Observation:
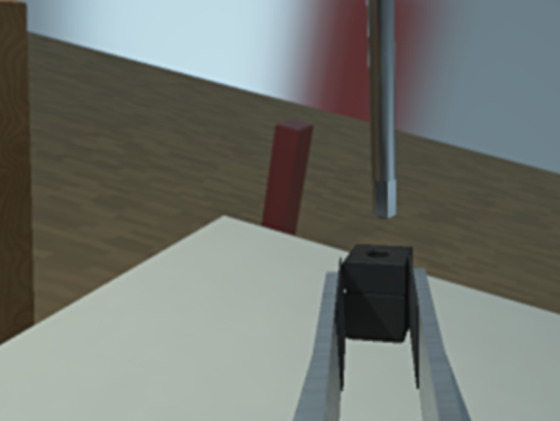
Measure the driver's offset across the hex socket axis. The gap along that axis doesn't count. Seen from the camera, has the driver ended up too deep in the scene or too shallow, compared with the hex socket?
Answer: Too shallow

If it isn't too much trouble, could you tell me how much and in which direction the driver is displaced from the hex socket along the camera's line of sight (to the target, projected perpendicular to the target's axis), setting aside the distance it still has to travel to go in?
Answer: 2 mm toward the camera

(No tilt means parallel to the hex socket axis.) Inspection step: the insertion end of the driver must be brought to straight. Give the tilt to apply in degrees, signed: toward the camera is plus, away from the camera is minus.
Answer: 3°

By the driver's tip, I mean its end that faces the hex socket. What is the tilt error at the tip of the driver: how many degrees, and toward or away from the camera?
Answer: 3° away from the camera

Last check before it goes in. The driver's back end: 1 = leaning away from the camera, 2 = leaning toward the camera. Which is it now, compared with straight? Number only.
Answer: 2

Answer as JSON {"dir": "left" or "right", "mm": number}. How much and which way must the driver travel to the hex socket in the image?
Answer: {"dir": "left", "mm": 1}

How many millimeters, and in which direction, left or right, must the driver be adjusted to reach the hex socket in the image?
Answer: 1 mm, left
